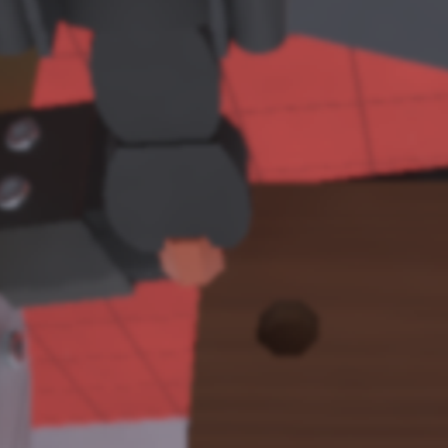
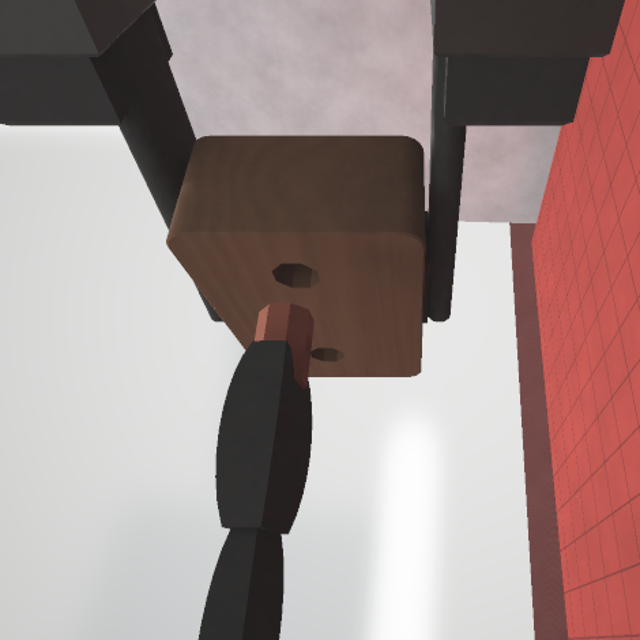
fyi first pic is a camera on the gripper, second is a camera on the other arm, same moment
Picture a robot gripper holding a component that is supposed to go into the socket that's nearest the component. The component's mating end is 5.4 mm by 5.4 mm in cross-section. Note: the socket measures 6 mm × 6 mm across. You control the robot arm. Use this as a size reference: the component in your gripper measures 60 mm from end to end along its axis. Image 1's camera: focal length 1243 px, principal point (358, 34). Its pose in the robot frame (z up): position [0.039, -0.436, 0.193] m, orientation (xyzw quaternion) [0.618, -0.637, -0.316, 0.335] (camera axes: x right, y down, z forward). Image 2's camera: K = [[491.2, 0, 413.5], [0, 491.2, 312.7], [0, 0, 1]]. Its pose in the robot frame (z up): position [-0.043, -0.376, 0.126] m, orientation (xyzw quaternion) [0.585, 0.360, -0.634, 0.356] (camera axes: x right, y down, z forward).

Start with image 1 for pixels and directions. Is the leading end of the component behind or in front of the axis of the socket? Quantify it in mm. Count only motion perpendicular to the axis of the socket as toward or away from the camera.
Behind, 3 mm

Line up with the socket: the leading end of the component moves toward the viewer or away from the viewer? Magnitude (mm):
Toward, 3 mm
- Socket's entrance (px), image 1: (288, 327)
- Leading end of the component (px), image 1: (194, 260)
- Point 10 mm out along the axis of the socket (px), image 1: (283, 279)
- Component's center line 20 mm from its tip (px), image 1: (170, 139)
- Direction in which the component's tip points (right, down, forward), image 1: [-0.01, 0.63, 0.78]
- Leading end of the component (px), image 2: (287, 314)
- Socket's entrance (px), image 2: (296, 276)
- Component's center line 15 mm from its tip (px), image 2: (267, 456)
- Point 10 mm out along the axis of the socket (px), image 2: (287, 345)
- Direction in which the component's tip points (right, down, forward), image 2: [0.00, -0.88, 0.47]
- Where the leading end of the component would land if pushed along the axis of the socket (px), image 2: (297, 238)
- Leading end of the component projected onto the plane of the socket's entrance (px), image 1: (204, 309)
